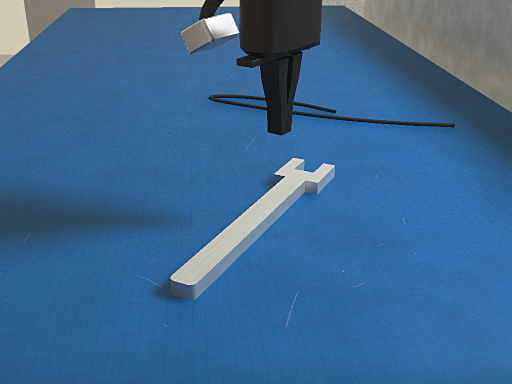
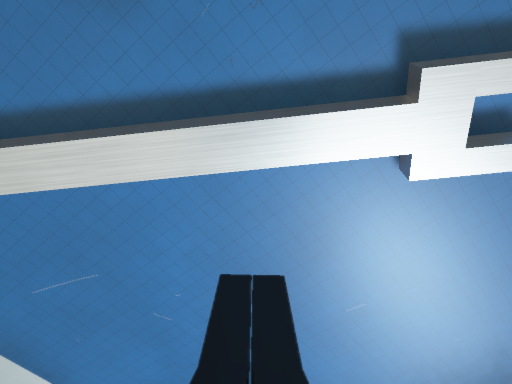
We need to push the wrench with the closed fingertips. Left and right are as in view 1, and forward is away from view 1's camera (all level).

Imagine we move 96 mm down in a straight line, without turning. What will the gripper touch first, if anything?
The wrench
